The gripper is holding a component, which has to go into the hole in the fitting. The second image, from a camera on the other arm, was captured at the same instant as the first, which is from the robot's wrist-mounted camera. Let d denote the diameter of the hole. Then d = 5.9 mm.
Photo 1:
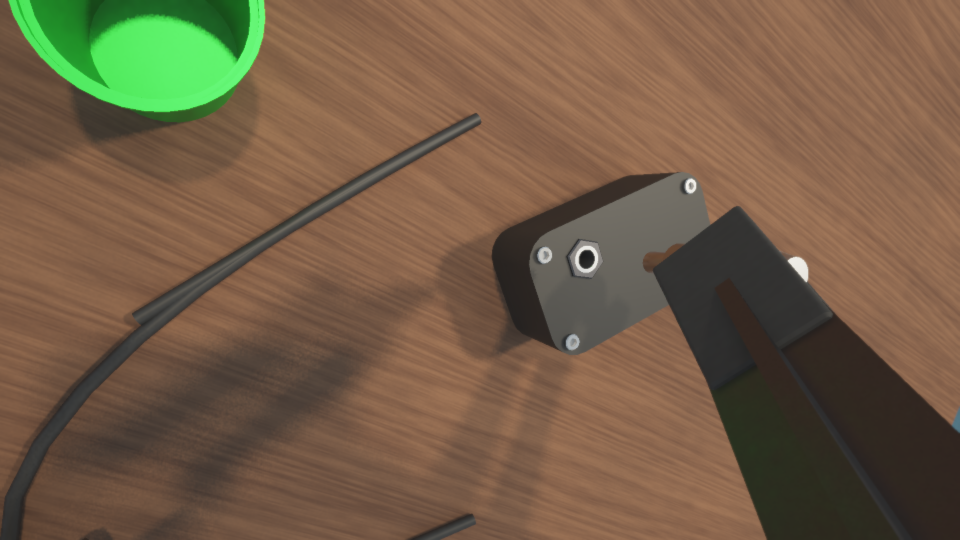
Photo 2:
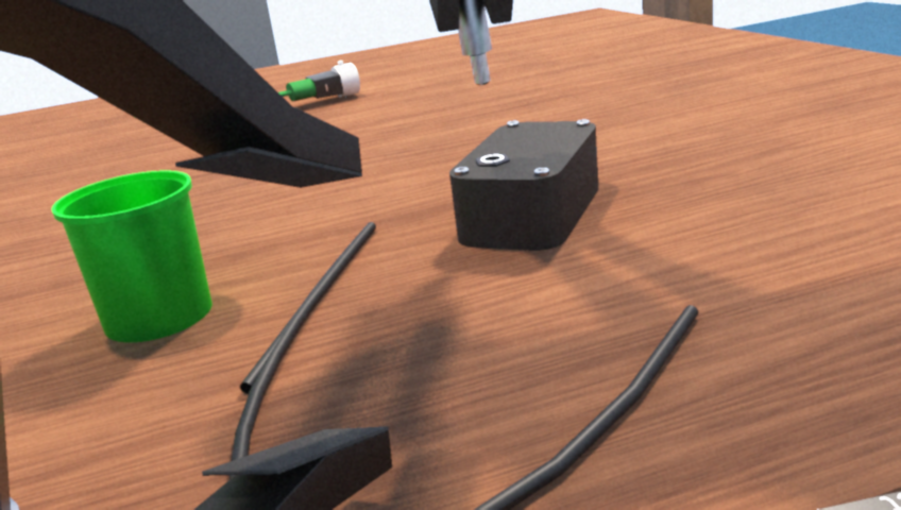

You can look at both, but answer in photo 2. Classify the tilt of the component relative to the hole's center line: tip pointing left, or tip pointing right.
right

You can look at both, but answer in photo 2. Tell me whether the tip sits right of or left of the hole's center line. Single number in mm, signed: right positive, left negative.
-0.5

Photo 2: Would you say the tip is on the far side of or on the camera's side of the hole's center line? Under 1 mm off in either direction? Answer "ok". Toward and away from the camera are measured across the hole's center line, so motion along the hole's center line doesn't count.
far side
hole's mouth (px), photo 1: (586, 259)
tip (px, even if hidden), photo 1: (649, 262)
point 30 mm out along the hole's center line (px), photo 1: (657, 271)
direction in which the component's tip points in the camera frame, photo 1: [-0.35, -0.07, 0.93]
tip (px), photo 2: (483, 83)
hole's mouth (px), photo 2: (492, 158)
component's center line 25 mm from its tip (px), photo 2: (469, 9)
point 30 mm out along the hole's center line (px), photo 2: (483, 72)
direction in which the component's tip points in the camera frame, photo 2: [0.20, 0.90, 0.40]
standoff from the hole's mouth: 25.9 mm
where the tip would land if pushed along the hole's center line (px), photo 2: (490, 156)
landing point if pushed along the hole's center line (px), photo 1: (590, 253)
